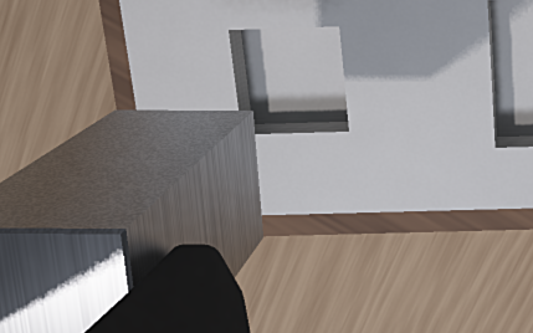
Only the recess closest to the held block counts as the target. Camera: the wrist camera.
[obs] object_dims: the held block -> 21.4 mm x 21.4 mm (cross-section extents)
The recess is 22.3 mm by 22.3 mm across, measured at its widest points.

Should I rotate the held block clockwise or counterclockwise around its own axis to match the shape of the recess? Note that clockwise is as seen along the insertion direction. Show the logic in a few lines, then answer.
Across its tip, its midline runs from (185, 112) to (198, 233)
Matched to the recess, that would run from (183, 112) to (200, 233)
So it's rolled about 2° clockwise
=> Counterclockwise
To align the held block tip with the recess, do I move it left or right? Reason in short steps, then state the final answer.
Tip at (191, 173), recess at (289, 81)
Gap along the axis ≈ 36.0 mm
Pushed straight in, it lands at (272, 97)
Its miss has a component of 18.2 px left
Scale that way ≈ 4.9 px/mm
Offset = 18.2 / 4.9 = 3.7 mm
=> Right
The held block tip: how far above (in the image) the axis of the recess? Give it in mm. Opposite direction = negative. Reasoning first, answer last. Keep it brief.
Tip at (191, 173), recess at (289, 81)
Gap along the axis ≈ 36.0 mm
Pushed straight in, it lands at (272, 97)
Its miss has a component of 15.8 px down in the image
Scale that way ≈ 4.7 px/mm
Offset = 15.8 / 4.7 = 3.4 mm
=> -3.4
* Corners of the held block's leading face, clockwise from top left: (119, 111), (251, 112), (261, 233), (134, 232)
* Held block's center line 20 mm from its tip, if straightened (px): (122, 238)
